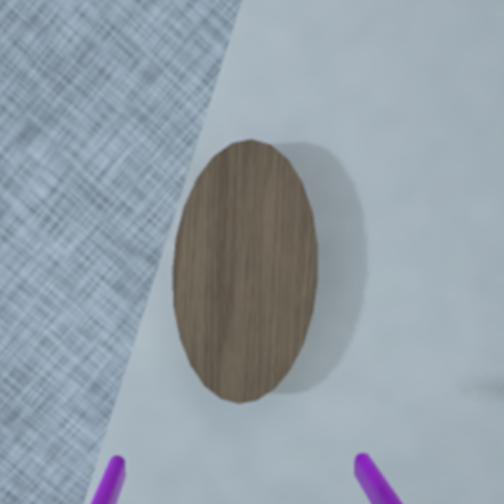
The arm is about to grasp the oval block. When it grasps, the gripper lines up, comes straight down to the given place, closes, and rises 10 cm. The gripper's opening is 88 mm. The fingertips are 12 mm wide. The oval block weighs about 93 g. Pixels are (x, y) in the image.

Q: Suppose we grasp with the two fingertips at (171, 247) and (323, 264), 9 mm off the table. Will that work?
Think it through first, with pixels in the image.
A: Way in: clear.
The fingers overlap it by 7 mm from their tips.
Width at the pads: 80 mm
Once gripped, the pads press on it about 5° from head-on.
Weight: about 93 g
Center of mass: (243, 274), 11 mm horizontally from the middle of where it's gripped
The pads can hold that.
Answer: Yes.
